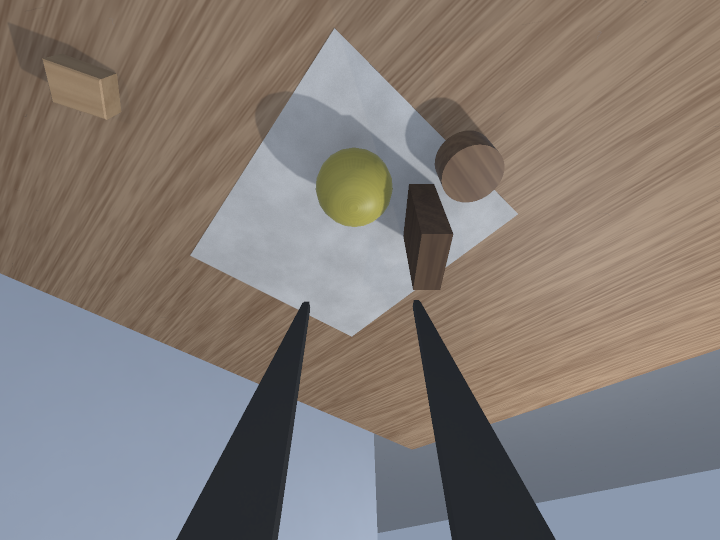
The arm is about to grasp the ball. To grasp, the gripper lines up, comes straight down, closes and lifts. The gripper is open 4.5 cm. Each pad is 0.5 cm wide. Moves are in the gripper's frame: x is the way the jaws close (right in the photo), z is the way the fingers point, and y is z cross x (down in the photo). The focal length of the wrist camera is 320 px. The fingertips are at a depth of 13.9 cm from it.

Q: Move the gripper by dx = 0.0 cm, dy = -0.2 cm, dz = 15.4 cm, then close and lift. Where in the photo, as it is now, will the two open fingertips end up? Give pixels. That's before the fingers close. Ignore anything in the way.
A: [331, 157] and [388, 156]

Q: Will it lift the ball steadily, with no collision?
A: No

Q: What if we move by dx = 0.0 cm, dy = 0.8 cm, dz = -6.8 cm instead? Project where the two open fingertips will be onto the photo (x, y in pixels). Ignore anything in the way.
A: [287, 496] and [440, 495]

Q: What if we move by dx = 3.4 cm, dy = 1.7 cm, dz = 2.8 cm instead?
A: [382, 286] and [465, 284]

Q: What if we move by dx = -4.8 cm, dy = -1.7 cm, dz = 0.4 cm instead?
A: [190, 271] and [299, 270]

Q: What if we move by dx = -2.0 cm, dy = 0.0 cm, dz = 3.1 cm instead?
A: [277, 259] and [366, 257]

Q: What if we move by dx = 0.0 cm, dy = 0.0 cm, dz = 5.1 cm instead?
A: [319, 236] and [401, 234]

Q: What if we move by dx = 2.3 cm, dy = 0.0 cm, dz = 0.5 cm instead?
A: [362, 295] and [463, 294]

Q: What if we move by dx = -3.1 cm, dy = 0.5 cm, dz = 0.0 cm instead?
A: [240, 312] and [341, 310]

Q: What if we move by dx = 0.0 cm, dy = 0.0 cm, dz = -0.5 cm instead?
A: [308, 314] and [414, 312]
